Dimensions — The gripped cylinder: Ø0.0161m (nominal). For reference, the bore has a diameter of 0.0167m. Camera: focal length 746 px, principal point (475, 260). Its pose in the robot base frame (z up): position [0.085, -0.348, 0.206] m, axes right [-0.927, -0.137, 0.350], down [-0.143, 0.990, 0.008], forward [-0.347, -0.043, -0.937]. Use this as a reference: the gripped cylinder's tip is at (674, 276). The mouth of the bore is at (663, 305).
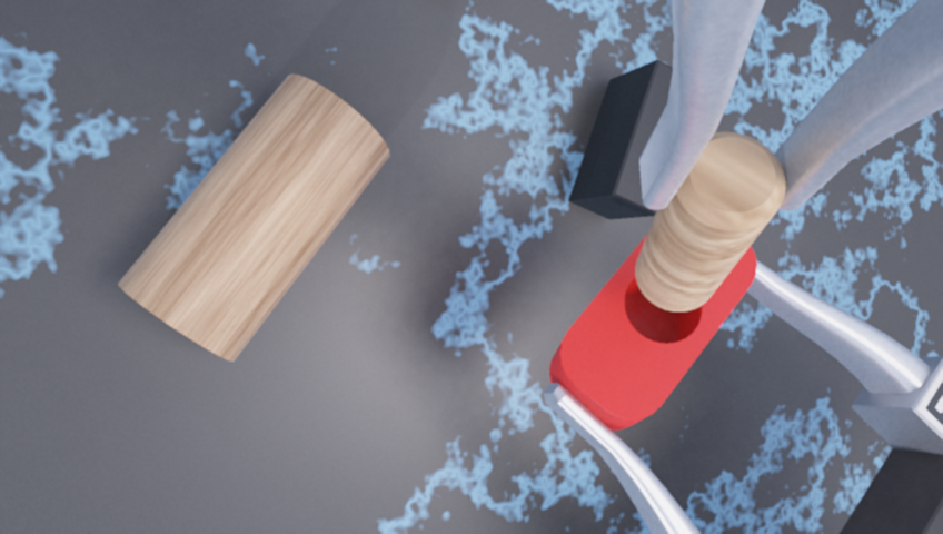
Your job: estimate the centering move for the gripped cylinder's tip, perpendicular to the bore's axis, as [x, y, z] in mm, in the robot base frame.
[-0.1, 3.1, 1.1]

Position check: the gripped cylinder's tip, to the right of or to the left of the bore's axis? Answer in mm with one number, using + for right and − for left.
0

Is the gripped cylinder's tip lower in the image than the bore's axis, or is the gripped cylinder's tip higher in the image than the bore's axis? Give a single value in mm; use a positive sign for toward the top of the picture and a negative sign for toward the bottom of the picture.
3

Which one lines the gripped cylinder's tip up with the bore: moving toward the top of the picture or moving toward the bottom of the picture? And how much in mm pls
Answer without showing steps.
Down, 3 mm

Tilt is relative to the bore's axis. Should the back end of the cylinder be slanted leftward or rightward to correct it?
It should be slanted rightward.

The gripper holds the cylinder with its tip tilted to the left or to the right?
The tip is tilted to the right.

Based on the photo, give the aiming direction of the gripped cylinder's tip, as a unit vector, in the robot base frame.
[-0.44, 0.29, -0.85]

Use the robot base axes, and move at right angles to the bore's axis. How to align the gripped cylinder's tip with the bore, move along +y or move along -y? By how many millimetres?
+y, 3 mm
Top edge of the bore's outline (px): (659, 268)
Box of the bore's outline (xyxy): [624, 268, 702, 343]
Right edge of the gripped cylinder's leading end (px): (704, 275)
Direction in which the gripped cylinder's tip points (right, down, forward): [0.07, 0.34, 0.94]
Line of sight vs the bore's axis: 22°
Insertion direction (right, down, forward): [-0.02, 0.33, 0.94]
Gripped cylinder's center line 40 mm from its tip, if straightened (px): (747, 193)
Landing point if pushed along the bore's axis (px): (661, 290)
